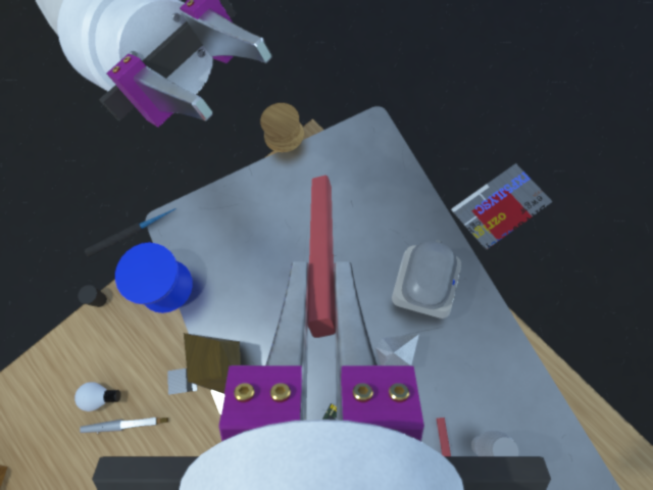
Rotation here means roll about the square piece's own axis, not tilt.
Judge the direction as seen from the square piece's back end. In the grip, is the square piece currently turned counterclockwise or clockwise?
counterclockwise
